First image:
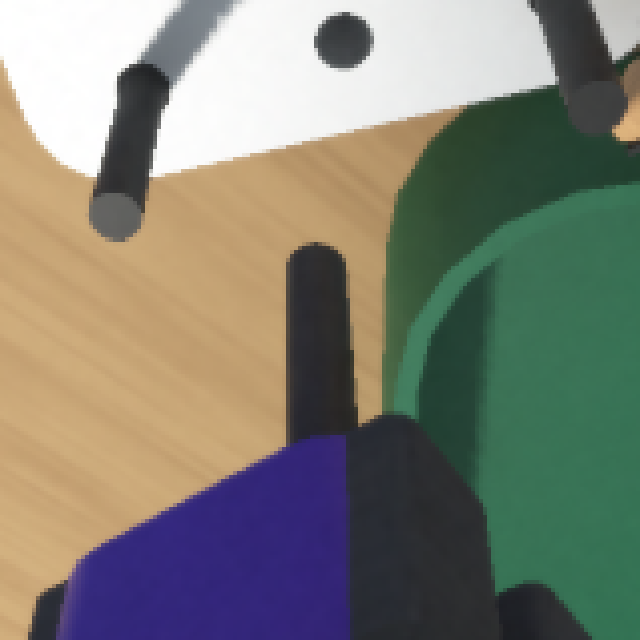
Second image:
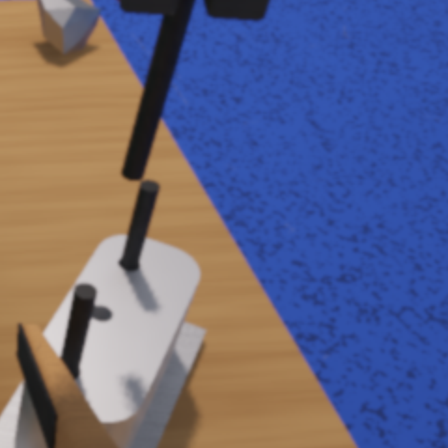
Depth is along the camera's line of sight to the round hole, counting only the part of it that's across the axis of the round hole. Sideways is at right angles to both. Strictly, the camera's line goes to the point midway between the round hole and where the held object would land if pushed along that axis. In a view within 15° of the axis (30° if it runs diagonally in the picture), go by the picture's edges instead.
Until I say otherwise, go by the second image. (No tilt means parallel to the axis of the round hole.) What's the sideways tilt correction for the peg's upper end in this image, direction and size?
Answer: Left, 1.7°
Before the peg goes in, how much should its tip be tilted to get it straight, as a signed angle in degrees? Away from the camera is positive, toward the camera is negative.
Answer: -2.2°
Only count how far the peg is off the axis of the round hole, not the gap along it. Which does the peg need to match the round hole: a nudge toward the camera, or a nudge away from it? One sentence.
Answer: It needs a nudge toward the camera.
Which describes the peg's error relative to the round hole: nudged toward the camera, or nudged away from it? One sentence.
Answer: It's nudged away from the camera.
